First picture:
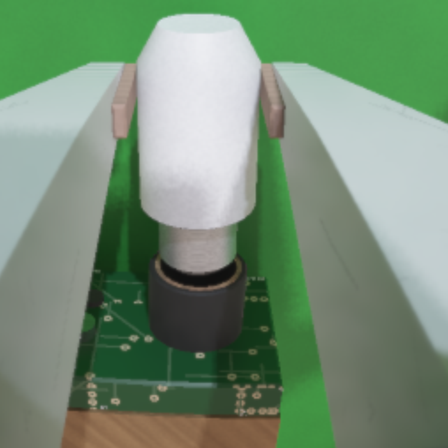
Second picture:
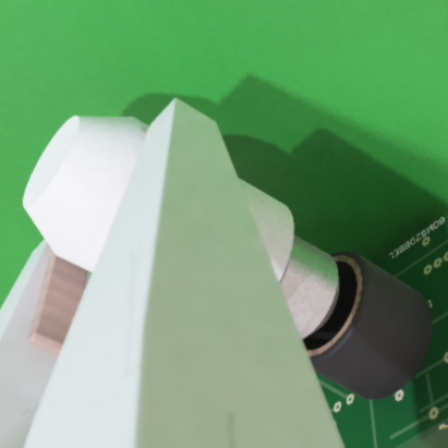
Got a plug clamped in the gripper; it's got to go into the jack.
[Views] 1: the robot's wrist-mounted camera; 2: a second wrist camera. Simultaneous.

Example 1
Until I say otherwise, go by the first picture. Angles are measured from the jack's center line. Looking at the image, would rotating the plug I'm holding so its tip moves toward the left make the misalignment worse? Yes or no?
No
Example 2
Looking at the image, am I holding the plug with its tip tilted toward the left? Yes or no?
No
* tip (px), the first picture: (197, 260)
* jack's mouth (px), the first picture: (198, 265)
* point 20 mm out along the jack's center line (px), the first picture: (202, 177)
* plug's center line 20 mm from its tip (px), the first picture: (198, 171)
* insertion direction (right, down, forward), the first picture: [-0.05, 0.94, 0.34]
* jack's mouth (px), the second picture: (323, 304)
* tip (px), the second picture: (316, 302)
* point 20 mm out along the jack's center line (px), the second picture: (227, 249)
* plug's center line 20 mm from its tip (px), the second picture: (217, 249)
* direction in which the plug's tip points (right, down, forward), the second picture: [0.77, 0.48, 0.41]
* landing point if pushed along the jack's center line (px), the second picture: (322, 305)
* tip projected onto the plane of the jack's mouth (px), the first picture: (197, 265)
